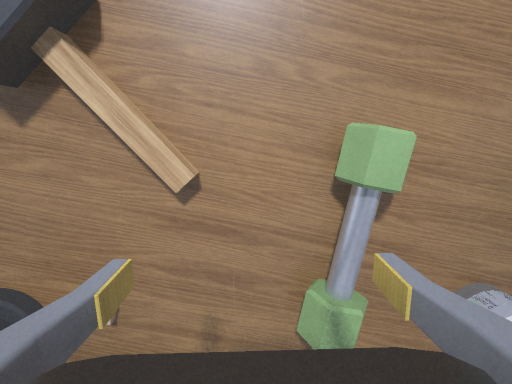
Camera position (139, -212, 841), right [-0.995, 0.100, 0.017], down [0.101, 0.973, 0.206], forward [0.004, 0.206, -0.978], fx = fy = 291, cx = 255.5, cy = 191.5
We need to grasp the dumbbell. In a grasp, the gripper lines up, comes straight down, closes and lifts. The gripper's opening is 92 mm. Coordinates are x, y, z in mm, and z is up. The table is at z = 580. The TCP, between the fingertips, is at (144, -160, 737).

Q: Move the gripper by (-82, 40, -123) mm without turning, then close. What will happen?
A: It slips out of the fingers as they lift.
